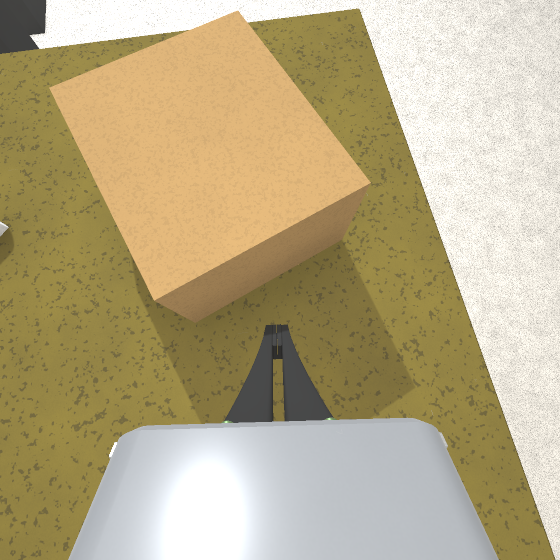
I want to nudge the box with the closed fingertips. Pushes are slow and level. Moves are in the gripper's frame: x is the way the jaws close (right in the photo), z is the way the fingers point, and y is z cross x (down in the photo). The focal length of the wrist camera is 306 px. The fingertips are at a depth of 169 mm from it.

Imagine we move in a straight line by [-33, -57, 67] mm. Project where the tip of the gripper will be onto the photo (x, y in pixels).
[221, 191]

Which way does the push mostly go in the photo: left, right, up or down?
up

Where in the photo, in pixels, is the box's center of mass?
[215, 174]

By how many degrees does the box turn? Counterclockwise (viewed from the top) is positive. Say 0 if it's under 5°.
0

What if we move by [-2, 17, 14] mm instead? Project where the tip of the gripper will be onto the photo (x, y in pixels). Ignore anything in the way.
[274, 335]

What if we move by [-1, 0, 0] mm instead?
[275, 330]
